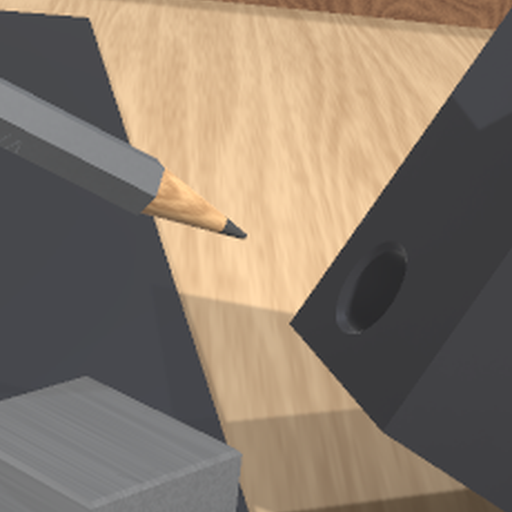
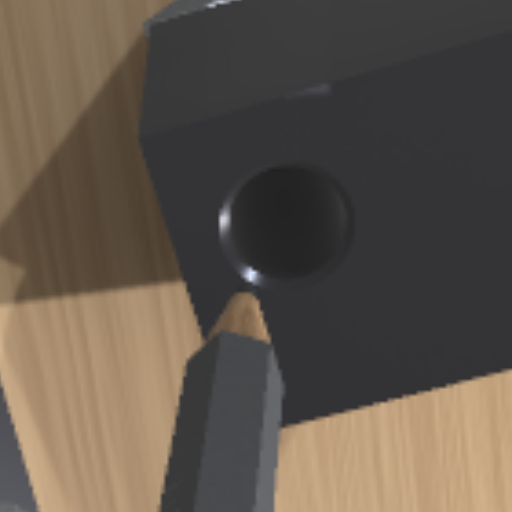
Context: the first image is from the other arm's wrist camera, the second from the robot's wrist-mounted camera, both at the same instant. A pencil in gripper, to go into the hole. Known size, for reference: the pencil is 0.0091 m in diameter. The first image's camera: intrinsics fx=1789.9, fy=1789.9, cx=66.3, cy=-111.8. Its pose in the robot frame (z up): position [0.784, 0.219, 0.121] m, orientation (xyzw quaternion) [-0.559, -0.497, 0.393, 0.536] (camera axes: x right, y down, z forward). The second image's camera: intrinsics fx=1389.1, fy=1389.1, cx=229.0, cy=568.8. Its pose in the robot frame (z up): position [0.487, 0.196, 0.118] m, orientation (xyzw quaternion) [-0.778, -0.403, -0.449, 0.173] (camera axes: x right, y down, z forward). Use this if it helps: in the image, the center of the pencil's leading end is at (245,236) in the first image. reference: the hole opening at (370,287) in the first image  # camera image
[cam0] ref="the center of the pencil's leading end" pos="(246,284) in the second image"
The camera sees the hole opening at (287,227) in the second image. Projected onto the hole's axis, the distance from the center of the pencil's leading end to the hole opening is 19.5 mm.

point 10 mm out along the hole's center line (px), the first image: (319,252)
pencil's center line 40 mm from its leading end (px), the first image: (12,118)
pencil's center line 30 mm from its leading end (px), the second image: (224,451)
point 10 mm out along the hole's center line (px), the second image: (292,262)
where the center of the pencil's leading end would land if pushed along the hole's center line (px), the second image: (241,212)
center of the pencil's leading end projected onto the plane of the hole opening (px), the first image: (346,304)
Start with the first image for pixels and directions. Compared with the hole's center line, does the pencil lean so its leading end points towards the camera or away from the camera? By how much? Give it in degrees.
away, 1 degree
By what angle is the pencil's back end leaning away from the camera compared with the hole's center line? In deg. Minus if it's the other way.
-1
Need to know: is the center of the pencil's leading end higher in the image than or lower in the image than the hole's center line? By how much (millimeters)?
lower, 4.1 mm
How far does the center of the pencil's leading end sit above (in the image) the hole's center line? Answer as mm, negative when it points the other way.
-4.1
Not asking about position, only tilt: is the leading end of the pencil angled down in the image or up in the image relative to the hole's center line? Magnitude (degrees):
up, 6 degrees
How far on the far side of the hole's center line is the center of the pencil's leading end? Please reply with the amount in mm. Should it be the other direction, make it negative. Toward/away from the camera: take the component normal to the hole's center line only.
+3.5
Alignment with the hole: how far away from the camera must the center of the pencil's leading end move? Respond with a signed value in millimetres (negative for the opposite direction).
-3.5
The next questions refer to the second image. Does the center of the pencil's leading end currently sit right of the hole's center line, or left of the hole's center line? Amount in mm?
left, 4.9 mm
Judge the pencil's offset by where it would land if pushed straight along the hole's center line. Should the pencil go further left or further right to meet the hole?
right
